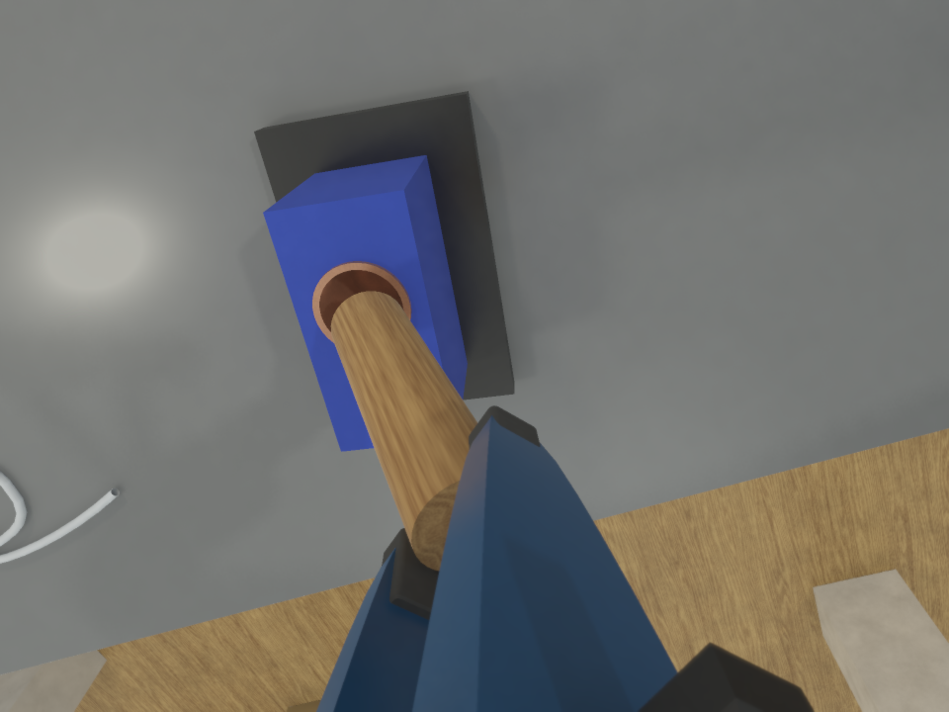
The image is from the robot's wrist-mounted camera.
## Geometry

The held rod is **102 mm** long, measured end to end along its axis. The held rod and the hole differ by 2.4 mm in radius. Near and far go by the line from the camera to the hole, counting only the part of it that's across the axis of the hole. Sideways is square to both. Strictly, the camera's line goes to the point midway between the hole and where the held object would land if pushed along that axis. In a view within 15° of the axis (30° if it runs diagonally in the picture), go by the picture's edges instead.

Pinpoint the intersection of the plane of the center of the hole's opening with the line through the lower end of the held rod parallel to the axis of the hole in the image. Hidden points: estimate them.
(375, 312)
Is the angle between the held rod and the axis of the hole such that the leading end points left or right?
left
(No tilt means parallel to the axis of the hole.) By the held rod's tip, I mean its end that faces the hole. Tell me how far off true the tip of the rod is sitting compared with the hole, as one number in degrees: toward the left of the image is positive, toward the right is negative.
21°
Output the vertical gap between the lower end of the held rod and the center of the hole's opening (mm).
12.2 mm
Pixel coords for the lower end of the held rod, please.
(368, 326)
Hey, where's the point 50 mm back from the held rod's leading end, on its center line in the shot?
(406, 399)
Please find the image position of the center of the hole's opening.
(361, 310)
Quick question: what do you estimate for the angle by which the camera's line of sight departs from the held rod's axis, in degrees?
27°
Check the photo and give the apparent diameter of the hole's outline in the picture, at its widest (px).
86 px
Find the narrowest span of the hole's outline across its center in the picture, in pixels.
75 px
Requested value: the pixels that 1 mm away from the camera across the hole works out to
2.5
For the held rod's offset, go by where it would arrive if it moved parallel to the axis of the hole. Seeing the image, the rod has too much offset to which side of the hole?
The right
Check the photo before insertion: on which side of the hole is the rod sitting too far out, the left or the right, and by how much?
The right, 4.8 mm
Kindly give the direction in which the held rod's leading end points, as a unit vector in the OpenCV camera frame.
[-0.35, -0.45, 0.82]
